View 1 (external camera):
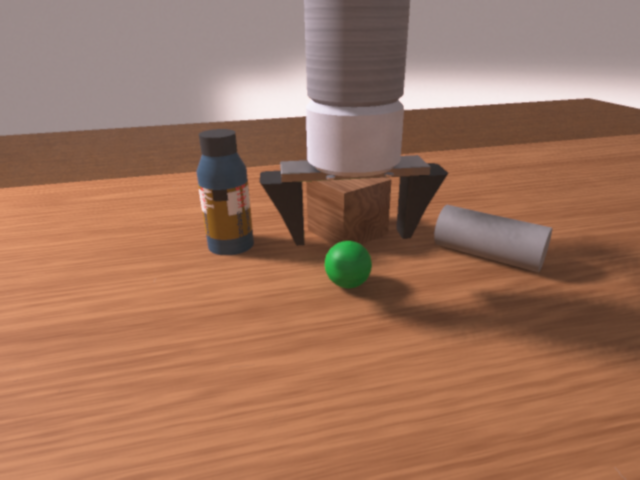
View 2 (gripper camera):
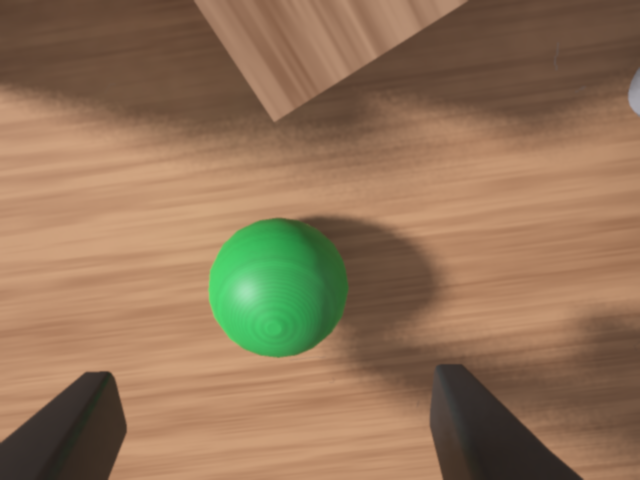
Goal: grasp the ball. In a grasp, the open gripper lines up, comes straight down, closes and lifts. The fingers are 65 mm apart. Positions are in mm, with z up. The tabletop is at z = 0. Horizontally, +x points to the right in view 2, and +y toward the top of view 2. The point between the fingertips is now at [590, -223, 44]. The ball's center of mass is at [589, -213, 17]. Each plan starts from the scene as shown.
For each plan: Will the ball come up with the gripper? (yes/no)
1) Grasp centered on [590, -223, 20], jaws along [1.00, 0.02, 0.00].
yes
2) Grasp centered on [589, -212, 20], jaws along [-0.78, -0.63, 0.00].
yes
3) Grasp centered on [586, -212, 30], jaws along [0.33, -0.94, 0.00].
no
